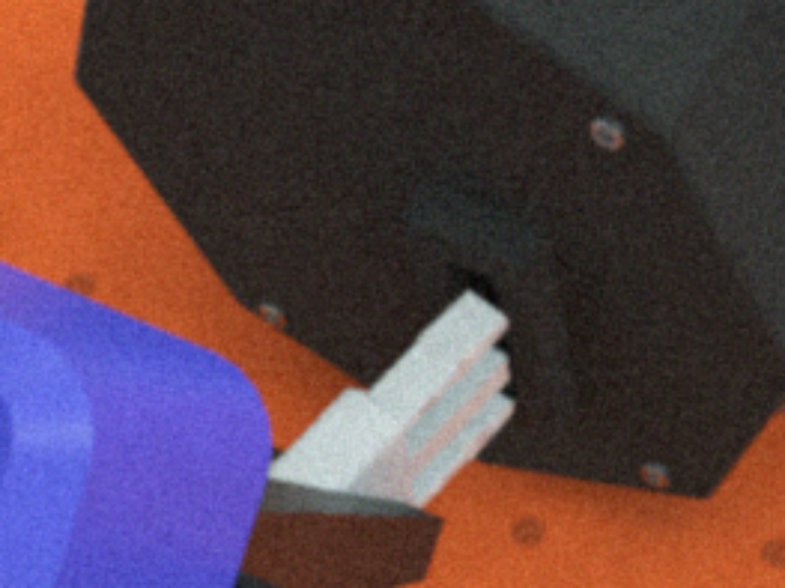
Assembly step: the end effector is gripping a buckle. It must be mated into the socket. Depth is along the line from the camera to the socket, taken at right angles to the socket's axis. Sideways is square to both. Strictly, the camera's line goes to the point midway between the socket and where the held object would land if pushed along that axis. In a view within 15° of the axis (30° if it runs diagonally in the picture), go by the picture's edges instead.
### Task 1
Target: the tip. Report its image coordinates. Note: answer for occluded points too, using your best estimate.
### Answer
(491,353)
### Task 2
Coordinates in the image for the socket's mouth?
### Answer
(482,332)
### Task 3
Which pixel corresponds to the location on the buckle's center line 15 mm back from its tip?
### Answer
(419,427)
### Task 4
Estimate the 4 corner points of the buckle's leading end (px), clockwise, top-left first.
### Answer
(467,289), (506,318), (513,412), (476,386)
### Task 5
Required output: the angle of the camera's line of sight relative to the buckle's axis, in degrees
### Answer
67
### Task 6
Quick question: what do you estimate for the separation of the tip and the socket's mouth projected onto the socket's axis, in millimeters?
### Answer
1.9
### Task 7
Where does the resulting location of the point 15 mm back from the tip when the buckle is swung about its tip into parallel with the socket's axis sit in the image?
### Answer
(436,436)
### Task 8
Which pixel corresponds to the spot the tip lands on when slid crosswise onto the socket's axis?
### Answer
(475,343)
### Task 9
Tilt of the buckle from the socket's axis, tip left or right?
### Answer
Right
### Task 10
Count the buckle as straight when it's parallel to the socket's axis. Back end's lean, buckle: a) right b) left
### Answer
b
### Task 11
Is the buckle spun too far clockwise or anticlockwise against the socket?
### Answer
clockwise
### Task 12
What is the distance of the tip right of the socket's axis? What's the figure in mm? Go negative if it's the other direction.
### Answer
2.5
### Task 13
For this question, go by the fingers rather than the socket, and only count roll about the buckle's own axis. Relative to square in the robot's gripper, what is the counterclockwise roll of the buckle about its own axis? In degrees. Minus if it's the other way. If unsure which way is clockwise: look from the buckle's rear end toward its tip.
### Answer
-7
